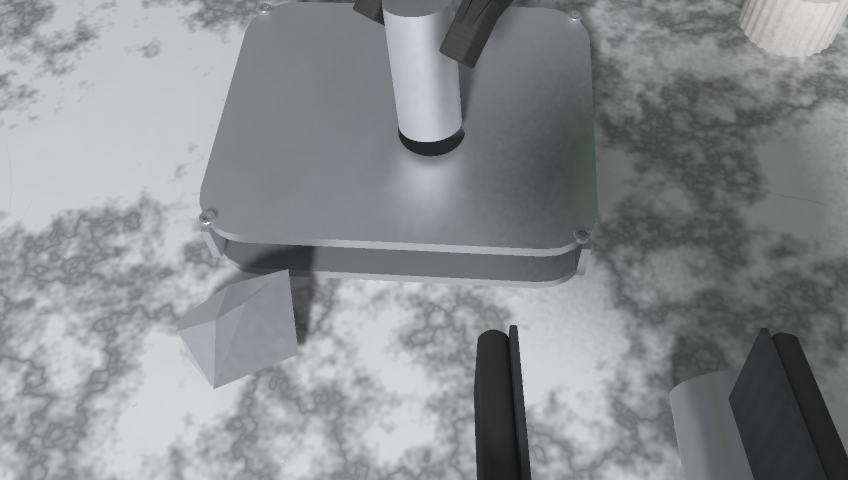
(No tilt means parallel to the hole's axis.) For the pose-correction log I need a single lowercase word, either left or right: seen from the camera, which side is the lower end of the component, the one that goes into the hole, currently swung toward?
right
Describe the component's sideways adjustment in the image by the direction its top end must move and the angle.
Right, 3°
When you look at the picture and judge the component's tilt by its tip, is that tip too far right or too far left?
The tip is too far right.
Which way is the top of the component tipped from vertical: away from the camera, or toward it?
away
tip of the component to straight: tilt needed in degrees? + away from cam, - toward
+14°
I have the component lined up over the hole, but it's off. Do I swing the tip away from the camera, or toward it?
Away from the camera.
